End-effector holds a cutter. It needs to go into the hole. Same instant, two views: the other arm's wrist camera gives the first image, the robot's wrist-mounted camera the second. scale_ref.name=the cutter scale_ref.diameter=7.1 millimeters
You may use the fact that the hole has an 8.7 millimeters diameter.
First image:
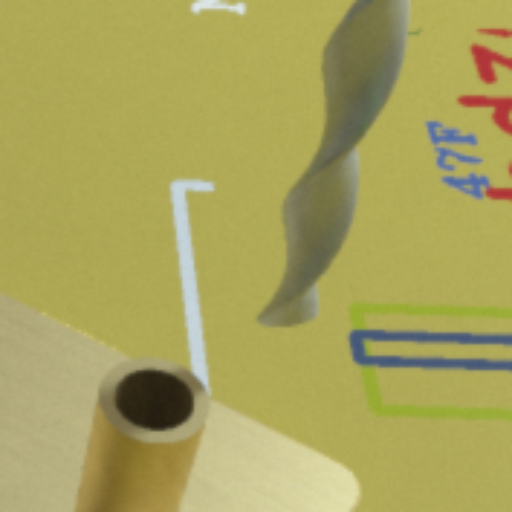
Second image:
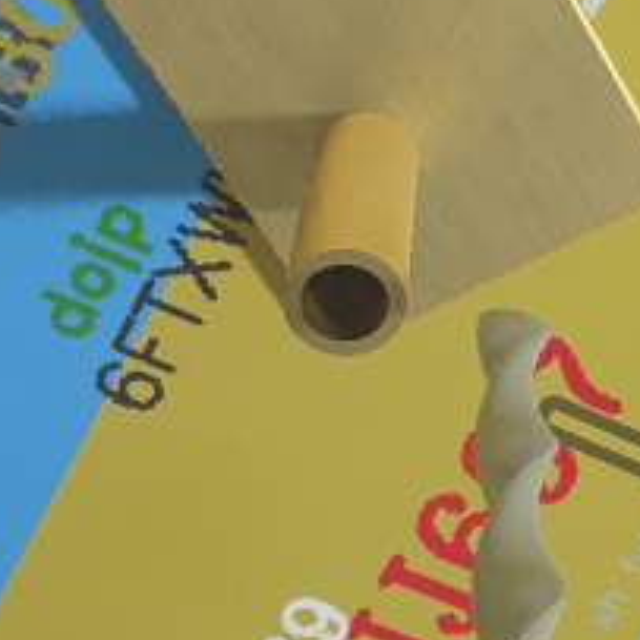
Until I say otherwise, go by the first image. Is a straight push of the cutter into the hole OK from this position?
No. Swing the cutter's rear end 2.0° right, pivoting on its leading end. Shift the cutter 11.0 mm left and 12.1 mm to the near side. Then slide it straight in.
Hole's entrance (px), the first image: [154, 399]
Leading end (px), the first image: [287, 315]
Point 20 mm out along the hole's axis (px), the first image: [188, 265]
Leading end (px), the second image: [514, 324]
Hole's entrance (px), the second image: [344, 303]
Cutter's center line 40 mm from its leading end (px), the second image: [520, 621]
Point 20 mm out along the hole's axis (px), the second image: [326, 430]
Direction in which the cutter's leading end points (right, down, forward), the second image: [-0.03, -0.32, 0.95]
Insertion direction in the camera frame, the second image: [-0.05, -0.36, 0.93]
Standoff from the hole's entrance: 5.0 mm
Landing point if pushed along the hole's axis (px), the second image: [513, 296]
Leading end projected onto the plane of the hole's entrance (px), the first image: [276, 347]

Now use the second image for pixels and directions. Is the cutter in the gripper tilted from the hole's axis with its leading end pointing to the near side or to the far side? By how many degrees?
Far side, 2.2°

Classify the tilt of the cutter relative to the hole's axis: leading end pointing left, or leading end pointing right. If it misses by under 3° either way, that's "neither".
neither
